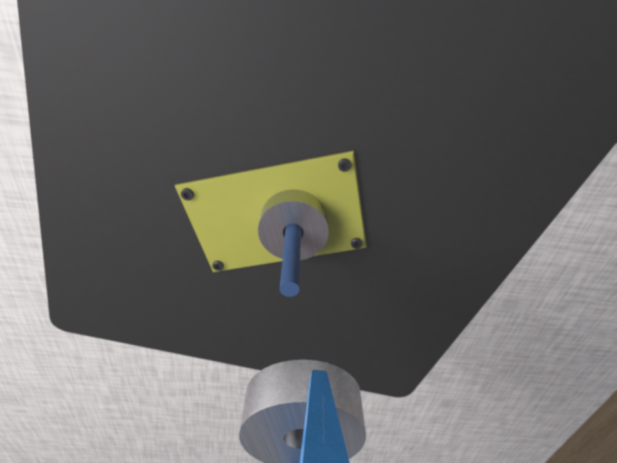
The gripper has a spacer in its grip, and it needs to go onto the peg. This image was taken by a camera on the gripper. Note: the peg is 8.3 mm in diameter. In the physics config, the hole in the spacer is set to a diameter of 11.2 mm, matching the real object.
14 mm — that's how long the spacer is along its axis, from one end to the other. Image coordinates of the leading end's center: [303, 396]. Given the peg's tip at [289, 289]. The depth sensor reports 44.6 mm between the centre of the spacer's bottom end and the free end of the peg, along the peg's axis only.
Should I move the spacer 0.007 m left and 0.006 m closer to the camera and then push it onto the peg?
Yes. It's already straight, so go ahead.
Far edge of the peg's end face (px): [289, 296]
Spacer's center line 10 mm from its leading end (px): [302, 426]
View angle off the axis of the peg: 42 degrees
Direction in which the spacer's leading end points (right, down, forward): [0.00, -0.54, 0.84]
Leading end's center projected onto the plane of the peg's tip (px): [304, 299]
